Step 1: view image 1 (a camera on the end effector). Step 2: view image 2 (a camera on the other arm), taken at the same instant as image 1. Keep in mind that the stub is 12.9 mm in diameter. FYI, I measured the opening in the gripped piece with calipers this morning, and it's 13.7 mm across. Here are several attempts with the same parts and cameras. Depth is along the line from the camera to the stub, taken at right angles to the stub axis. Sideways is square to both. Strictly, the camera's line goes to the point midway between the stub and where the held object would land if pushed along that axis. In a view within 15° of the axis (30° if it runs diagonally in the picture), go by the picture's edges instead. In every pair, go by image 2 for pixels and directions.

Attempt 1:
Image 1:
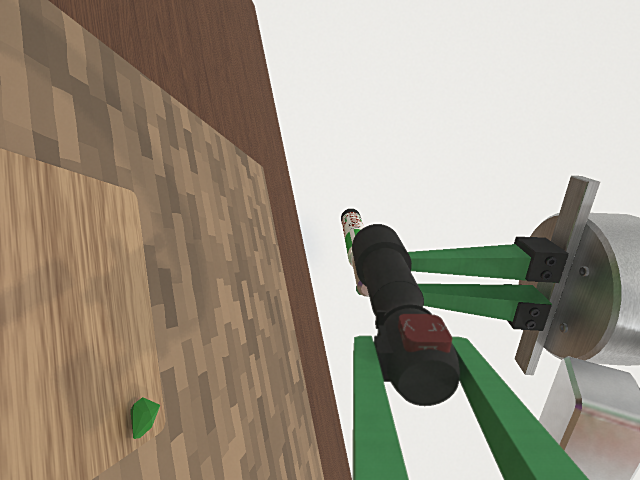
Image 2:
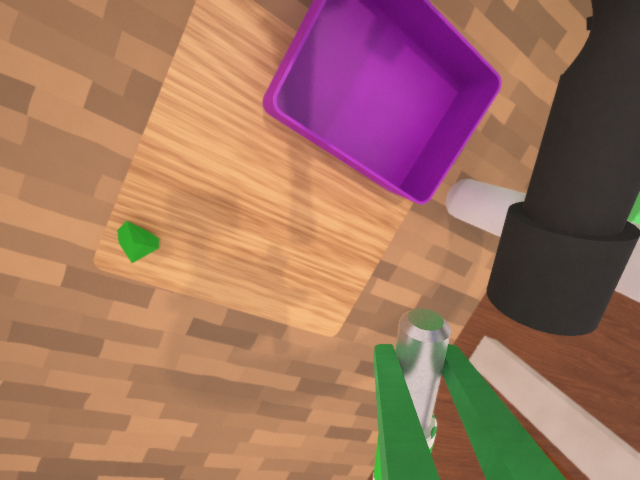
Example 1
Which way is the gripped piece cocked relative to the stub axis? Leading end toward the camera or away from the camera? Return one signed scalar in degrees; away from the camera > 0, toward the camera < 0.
-0.6
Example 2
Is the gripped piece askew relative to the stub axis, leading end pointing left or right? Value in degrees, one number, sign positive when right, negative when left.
-0.3
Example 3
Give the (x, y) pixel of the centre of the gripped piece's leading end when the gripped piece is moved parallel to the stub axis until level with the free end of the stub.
[532, 320]

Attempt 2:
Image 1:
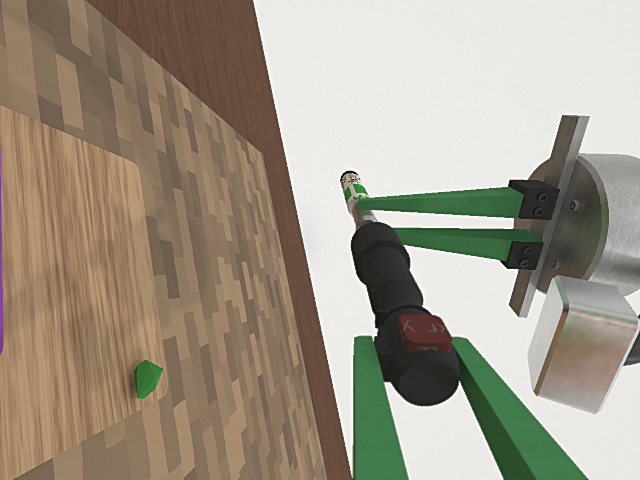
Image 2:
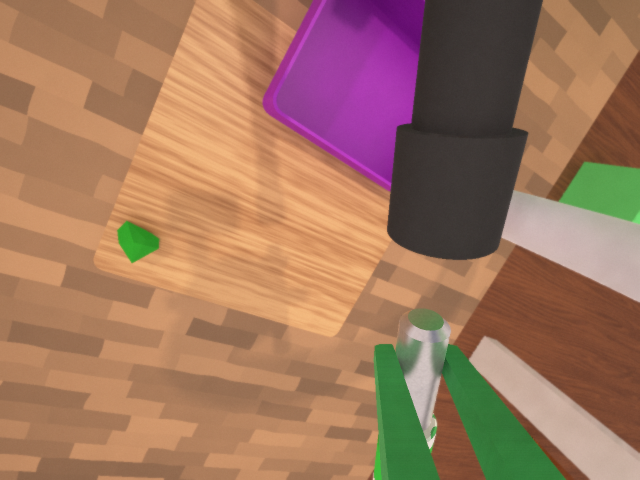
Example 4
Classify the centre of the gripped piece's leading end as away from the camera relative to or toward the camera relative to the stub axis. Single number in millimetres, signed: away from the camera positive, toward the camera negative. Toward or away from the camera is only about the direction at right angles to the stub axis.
0.0
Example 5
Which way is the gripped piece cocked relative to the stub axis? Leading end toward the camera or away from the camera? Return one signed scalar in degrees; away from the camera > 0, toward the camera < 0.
0.0
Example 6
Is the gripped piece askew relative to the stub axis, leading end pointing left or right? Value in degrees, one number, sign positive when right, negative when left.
0.0
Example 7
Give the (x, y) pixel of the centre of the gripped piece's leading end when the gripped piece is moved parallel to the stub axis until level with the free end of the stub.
[425, 318]

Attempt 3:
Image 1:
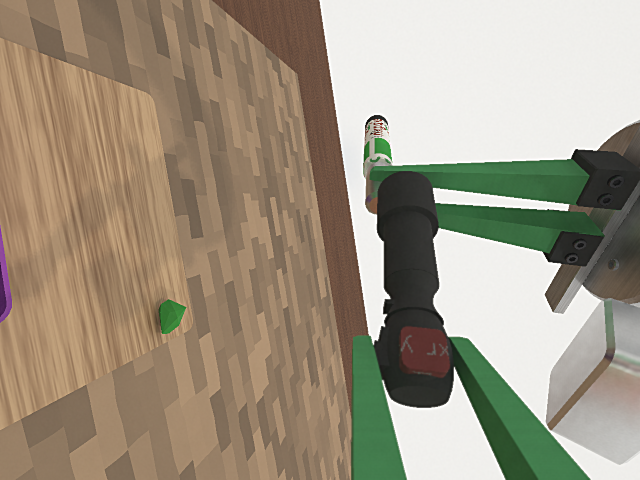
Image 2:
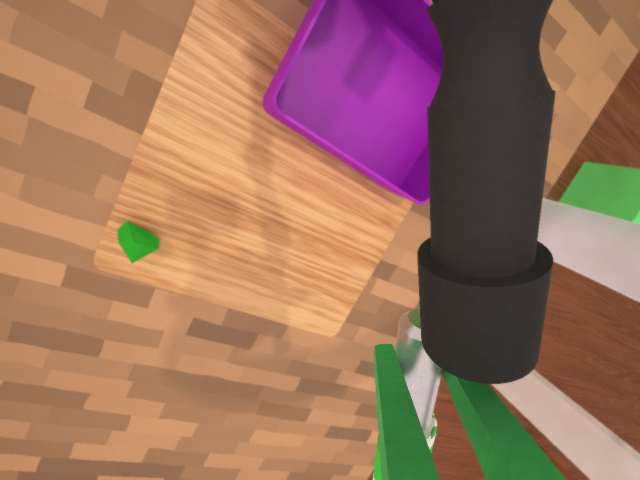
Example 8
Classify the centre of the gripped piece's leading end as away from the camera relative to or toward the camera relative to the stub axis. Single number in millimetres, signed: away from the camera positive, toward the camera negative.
-5.6
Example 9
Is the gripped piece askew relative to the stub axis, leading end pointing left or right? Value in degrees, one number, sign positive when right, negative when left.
8.8
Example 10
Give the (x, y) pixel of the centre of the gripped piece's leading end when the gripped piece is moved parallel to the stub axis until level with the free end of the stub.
[474, 348]

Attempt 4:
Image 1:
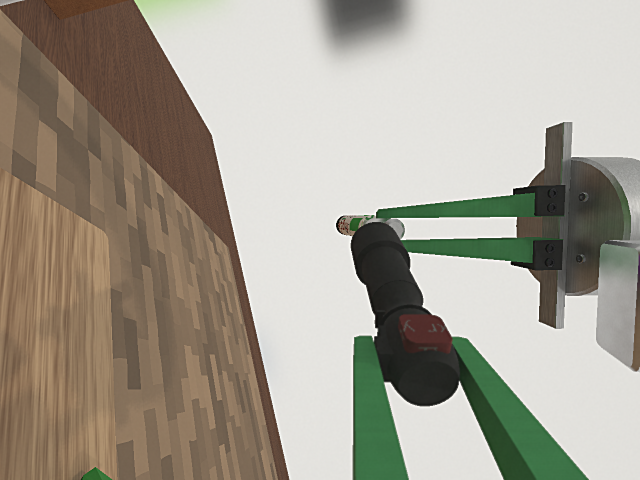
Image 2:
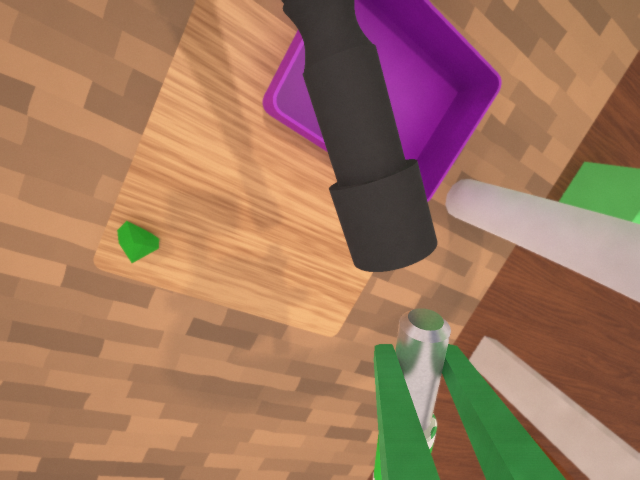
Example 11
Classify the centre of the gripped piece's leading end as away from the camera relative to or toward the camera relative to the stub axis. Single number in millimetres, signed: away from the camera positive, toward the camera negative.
12.3
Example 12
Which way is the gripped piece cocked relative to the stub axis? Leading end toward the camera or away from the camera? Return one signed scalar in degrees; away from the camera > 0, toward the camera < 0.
-2.1
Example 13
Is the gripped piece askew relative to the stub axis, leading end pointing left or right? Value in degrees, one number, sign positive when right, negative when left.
20.5
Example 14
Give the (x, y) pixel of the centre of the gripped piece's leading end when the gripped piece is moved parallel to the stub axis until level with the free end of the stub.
[390, 286]

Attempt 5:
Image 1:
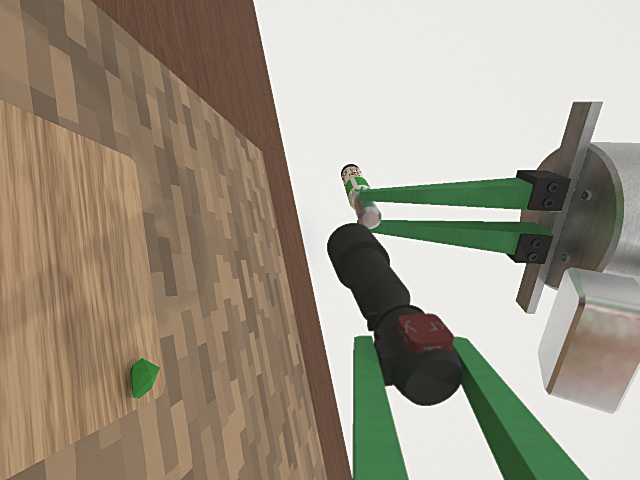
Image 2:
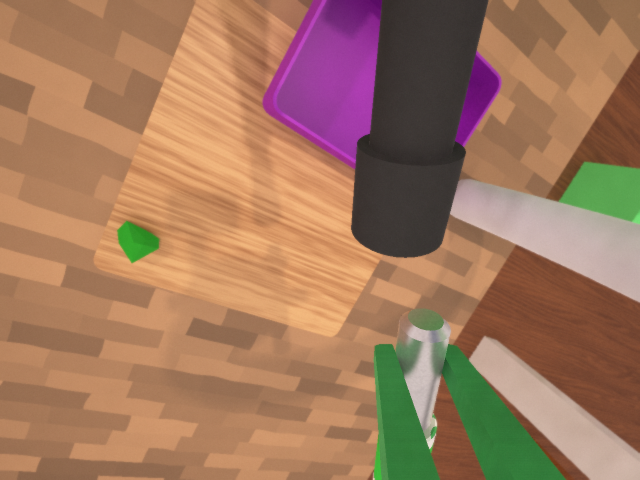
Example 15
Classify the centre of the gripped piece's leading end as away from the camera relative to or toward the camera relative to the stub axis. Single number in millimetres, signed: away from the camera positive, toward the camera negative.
9.3
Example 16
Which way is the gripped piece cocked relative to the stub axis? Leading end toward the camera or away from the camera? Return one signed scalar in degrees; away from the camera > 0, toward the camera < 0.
8.3
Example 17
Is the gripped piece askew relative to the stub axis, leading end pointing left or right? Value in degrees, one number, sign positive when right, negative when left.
-3.0
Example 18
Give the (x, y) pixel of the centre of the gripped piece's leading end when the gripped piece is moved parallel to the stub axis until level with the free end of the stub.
[389, 292]

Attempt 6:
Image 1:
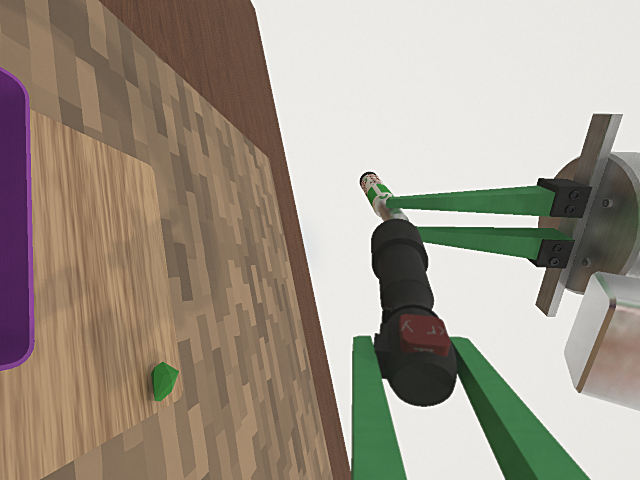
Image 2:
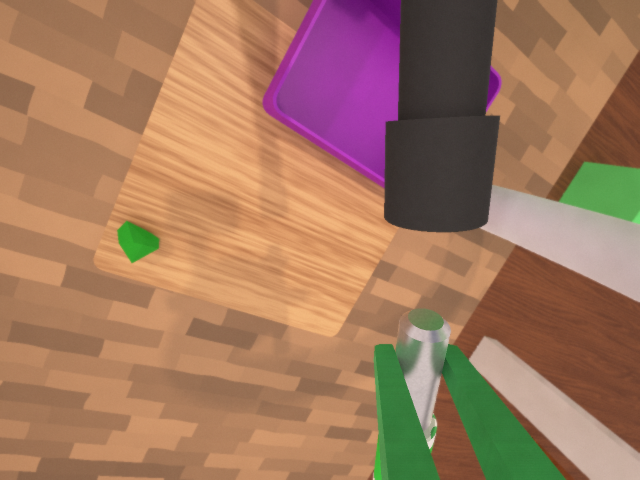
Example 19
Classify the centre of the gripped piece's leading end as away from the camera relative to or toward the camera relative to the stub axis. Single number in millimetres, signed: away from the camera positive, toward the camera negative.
7.0
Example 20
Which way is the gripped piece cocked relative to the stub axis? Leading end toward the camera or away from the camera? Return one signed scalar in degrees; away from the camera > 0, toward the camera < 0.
-6.0
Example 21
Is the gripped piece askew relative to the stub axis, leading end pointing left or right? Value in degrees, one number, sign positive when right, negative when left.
5.2
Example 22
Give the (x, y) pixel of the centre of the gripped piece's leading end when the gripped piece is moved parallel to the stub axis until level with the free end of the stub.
[420, 301]
